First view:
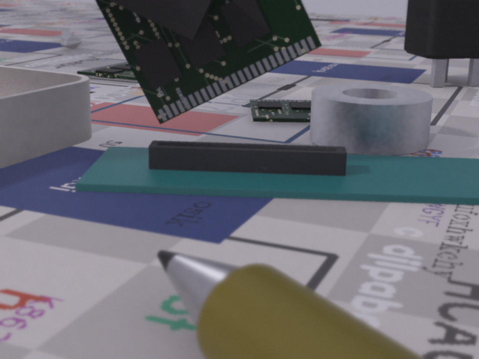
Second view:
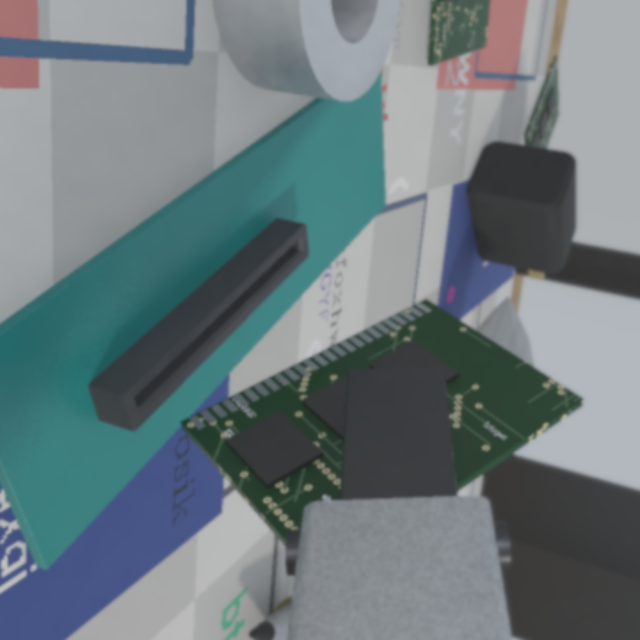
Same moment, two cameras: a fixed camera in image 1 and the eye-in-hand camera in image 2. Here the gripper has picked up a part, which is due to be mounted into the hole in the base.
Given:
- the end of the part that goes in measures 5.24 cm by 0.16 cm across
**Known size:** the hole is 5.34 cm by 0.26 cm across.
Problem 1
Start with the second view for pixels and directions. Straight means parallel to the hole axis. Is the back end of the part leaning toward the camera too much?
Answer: Yes
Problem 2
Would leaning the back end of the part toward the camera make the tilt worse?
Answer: Yes
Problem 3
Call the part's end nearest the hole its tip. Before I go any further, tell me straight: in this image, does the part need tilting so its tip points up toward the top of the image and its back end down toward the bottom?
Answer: No
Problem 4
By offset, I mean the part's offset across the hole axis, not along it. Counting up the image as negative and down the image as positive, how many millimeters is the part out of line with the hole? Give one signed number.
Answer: +4 mm
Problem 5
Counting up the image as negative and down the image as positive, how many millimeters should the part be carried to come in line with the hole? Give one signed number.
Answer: -4 mm
